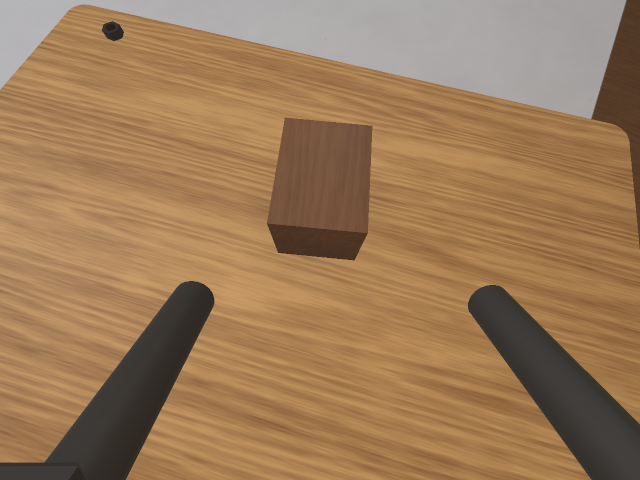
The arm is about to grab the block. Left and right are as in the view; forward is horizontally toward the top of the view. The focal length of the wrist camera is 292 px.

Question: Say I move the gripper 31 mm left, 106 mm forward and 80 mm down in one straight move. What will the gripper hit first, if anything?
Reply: The block

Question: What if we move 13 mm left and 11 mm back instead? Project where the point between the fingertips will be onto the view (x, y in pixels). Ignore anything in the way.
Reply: (306, 331)

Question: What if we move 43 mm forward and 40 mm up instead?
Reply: (351, 118)
